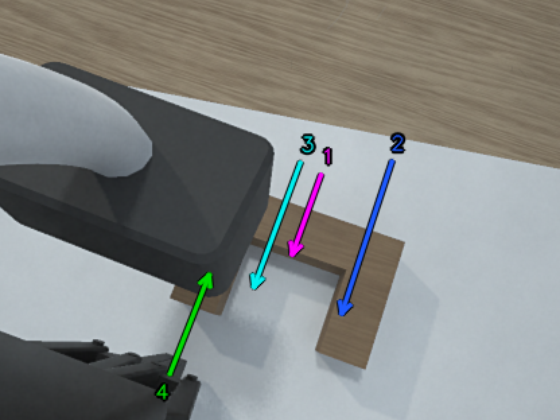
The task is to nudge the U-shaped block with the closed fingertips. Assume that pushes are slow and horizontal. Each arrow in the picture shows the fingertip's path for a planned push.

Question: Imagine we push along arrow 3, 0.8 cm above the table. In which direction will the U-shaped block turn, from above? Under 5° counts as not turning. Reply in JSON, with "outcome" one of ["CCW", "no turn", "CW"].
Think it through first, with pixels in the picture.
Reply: The push goes from (300, 162) to (253, 286).
In the picture, it goes mostly down.
The center of mass is at (292, 262).
The push's line passes left of the center of mass.
Pushing down, left of the center of mass, turns it counterclockwise.
Answer: {"outcome": "CCW"}
